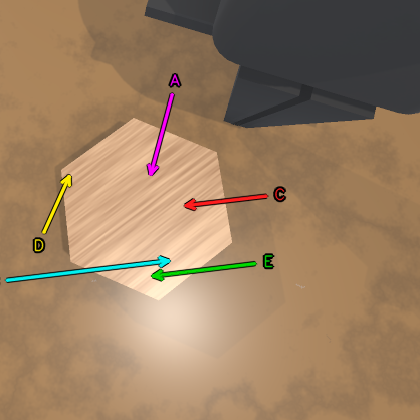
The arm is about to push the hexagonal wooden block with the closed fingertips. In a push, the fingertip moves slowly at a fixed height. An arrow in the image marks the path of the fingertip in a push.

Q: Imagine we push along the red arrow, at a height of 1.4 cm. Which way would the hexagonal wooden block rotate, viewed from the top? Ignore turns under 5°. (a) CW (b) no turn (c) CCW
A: b
